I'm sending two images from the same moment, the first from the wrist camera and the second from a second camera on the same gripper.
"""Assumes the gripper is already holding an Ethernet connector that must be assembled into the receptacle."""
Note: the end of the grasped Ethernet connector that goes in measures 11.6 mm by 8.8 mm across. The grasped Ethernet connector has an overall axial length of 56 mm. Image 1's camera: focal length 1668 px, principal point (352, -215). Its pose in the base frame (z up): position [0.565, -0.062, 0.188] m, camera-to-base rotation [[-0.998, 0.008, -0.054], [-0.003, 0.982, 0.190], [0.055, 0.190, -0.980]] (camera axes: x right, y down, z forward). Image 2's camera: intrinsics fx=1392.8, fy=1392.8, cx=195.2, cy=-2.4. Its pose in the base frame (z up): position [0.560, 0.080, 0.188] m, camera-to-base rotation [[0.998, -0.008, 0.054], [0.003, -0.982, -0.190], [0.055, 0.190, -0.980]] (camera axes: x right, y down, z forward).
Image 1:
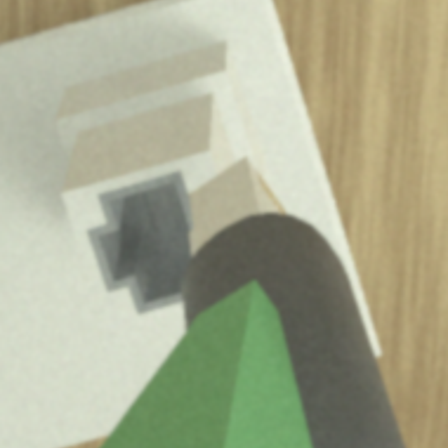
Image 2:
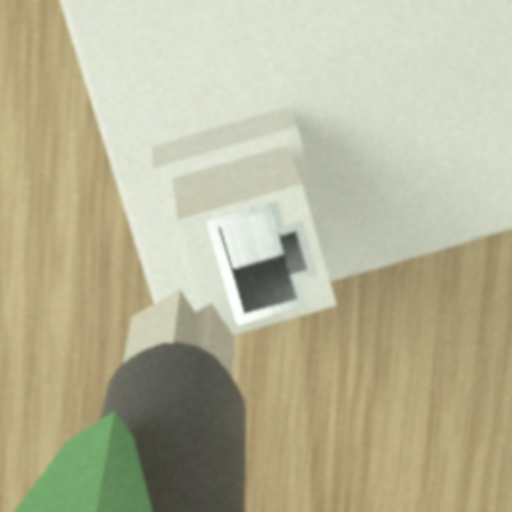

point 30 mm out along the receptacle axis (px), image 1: (138, 405)
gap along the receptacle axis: 8.1 mm

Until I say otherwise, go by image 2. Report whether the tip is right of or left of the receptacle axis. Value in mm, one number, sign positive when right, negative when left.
-10.4

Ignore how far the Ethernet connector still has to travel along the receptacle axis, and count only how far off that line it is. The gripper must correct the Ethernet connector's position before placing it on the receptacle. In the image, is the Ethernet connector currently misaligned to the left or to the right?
To the left

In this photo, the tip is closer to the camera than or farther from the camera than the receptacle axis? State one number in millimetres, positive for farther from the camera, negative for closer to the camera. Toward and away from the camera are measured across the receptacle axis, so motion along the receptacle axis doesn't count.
4.5
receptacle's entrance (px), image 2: (257, 263)
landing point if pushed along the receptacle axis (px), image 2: (180, 313)
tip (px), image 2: (183, 341)
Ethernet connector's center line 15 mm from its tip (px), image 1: (266, 290)
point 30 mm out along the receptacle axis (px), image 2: (287, 375)
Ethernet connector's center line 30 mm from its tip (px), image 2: (166, 484)
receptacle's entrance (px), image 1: (159, 243)
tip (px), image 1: (250, 219)

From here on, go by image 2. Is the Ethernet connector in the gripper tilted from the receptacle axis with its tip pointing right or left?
right

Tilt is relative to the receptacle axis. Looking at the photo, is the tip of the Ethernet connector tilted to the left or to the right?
To the right.

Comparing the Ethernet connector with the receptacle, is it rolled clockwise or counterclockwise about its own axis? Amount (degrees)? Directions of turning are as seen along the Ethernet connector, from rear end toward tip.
counterclockwise, 17°
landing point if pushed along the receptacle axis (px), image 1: (250, 183)
